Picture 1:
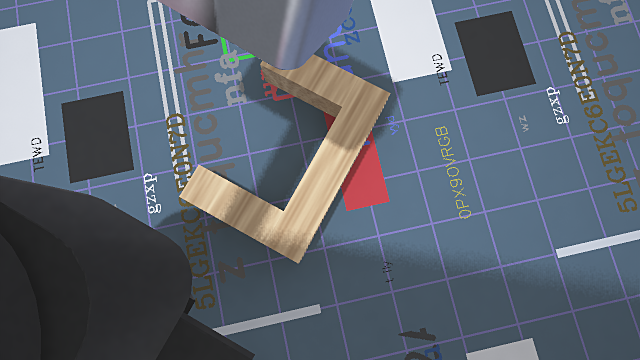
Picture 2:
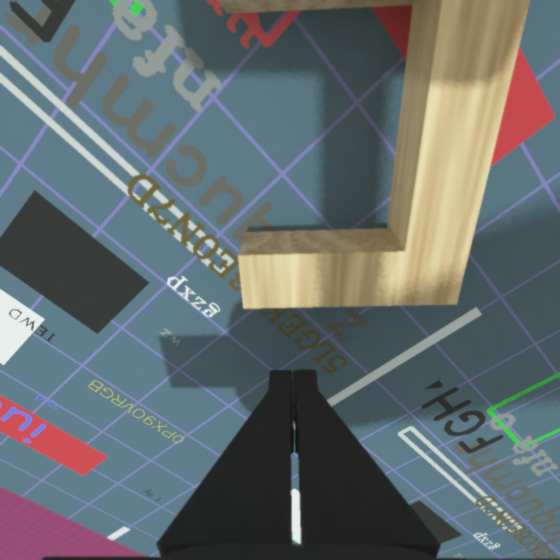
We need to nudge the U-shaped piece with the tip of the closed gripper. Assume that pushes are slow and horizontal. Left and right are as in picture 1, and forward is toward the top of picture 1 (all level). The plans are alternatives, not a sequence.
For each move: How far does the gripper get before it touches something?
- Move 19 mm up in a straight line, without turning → All the way
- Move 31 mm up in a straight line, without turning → All the way
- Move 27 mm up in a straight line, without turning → All the way
